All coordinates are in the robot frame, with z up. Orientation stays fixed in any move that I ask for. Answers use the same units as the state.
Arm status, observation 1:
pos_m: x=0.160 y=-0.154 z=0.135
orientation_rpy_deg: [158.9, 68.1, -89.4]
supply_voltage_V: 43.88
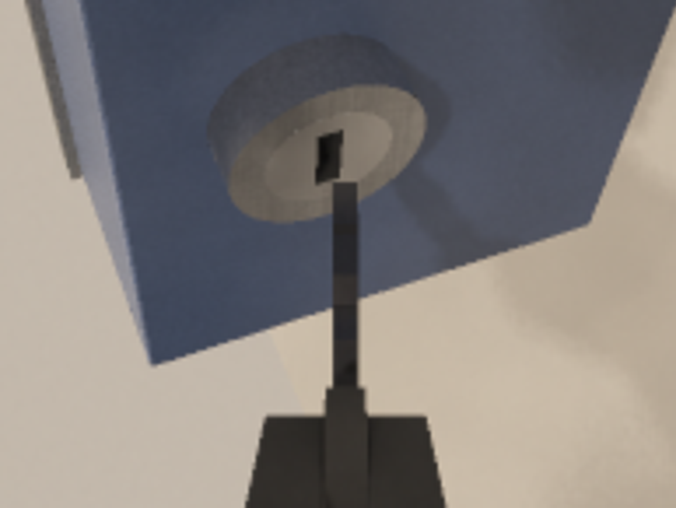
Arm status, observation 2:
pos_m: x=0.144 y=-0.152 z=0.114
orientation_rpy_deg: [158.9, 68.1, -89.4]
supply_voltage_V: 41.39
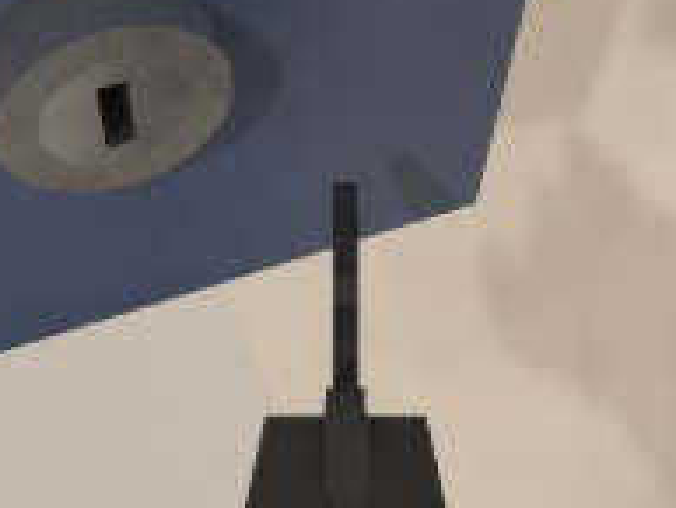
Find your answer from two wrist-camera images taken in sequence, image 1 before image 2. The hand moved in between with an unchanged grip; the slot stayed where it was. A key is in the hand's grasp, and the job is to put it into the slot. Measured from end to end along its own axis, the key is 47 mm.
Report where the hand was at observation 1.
x=0.160 y=-0.154 z=0.135
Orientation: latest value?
[158.9, 68.1, -89.4]
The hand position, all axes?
x=0.144 y=-0.152 z=0.114
